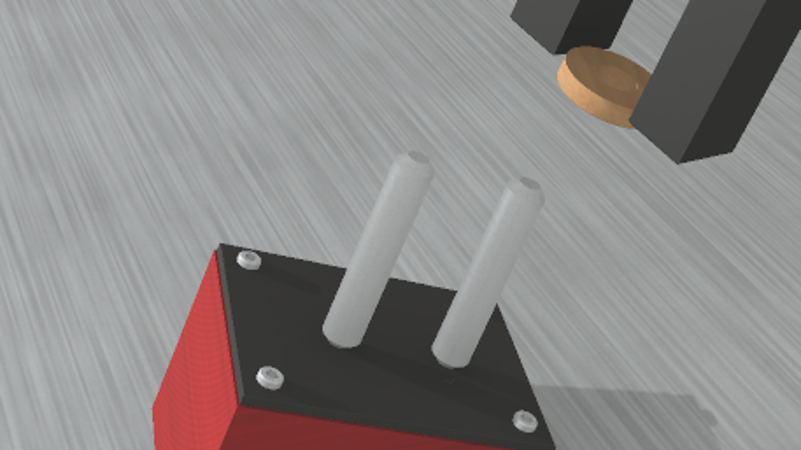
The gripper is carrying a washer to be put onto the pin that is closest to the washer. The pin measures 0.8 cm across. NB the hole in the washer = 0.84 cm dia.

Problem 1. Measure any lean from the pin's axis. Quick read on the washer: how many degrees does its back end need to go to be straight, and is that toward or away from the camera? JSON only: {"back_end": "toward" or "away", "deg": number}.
{"back_end": "away", "deg": 5}
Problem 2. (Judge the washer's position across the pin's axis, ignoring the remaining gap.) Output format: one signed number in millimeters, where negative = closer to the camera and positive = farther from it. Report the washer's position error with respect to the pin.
-3.6
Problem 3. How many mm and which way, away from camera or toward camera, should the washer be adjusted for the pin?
3.6 mm away from the camera.
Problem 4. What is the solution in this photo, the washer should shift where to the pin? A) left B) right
A
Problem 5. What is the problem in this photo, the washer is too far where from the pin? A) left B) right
B
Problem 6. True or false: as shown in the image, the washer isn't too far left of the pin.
True
